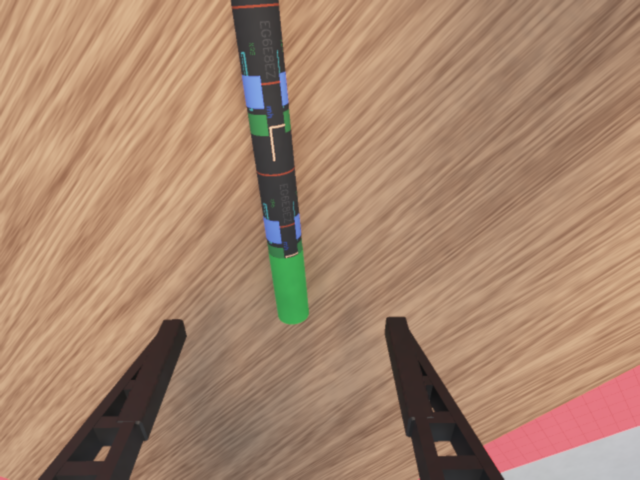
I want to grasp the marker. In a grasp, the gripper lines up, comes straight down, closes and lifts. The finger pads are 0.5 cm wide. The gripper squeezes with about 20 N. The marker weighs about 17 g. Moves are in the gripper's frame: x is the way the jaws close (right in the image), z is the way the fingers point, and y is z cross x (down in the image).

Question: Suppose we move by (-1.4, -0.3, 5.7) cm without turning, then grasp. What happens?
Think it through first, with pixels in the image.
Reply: Open fingertips: (188, 228) and (333, 226)
Their height above the table: 1.3 cm
Way in: clear.
The fingers overlap it by 0.3 cm from their tips.
They meet a corner or a slope.
That's too steep for friction to hold.
Answer: It slips out as the fingers close.

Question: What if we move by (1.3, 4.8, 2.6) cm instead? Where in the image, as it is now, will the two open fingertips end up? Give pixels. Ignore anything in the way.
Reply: (252, 365) and (397, 363)

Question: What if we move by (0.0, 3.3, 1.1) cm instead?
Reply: (209, 370) and (373, 368)

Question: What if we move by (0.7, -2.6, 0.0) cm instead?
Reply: (194, 259) and (418, 256)

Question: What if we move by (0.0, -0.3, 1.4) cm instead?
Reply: (195, 292) and (379, 290)

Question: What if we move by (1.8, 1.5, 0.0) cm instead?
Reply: (246, 359) and (433, 357)

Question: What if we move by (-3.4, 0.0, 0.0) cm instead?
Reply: (77, 328) and (277, 326)
